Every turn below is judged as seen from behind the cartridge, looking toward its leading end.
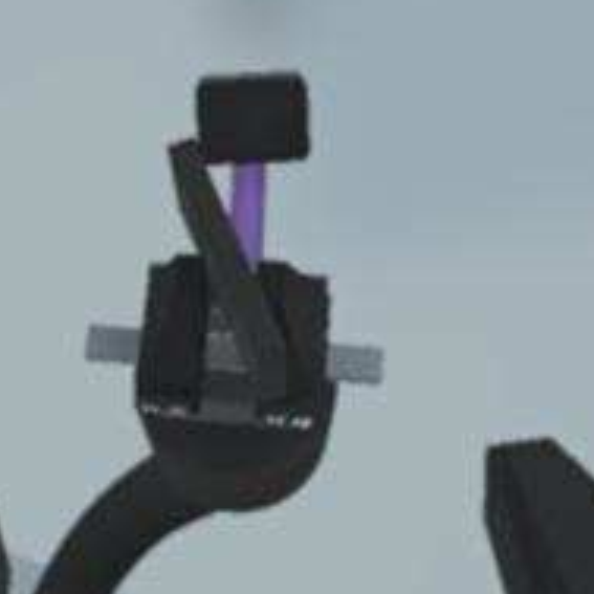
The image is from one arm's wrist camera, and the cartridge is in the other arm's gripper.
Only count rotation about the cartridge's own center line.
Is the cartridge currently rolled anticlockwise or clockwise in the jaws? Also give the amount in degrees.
27.2 deg clockwise
